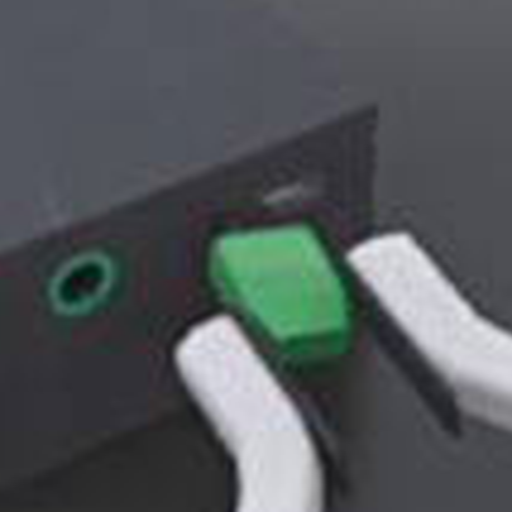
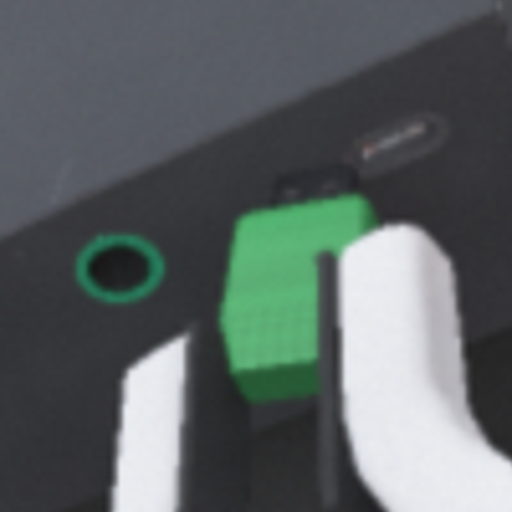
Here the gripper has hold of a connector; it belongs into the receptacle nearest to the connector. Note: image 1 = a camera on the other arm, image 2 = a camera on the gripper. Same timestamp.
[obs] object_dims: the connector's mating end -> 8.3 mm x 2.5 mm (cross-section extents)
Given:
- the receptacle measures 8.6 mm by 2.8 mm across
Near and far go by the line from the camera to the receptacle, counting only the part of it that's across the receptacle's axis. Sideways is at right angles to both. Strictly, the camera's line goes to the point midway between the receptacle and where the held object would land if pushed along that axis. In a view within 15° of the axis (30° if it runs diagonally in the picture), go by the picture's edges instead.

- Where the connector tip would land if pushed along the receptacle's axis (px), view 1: (235, 212)

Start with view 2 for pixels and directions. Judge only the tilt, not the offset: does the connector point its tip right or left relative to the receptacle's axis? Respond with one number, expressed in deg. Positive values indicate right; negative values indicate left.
13

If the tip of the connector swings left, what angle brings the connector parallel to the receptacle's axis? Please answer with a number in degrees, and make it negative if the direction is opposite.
13

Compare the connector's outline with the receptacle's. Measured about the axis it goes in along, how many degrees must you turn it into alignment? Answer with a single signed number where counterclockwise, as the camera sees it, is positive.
+7 degrees

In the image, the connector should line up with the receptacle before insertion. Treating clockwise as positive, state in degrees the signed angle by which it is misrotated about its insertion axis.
+7°
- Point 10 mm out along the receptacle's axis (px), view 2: (414, 208)
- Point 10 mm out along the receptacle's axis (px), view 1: (331, 239)
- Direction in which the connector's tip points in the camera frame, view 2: [0.10, -0.72, 0.68]

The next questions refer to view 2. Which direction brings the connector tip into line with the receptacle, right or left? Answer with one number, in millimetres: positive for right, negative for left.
8.1

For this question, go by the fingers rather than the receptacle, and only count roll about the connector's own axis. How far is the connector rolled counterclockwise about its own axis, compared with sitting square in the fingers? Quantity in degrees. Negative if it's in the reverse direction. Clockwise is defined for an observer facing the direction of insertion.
-19
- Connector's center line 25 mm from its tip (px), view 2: (291, 375)
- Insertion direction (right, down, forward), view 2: [-0.11, -0.65, 0.75]
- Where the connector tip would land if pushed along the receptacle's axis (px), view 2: (315, 169)
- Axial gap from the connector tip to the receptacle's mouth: 1.0 mm
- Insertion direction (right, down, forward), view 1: [-0.53, -0.57, 0.62]

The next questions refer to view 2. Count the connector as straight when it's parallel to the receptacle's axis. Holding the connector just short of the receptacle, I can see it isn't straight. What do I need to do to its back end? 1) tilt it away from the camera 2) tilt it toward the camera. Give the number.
2

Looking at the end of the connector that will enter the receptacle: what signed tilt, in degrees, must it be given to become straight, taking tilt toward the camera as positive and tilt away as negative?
-3°
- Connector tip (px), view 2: (317, 175)
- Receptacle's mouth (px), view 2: (396, 144)
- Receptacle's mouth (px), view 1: (287, 197)
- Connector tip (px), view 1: (239, 216)
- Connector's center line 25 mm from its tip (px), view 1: (309, 342)

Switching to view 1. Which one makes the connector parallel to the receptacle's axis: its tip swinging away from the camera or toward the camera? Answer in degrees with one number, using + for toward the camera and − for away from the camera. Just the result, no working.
8

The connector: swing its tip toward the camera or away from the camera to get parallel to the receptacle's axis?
Toward
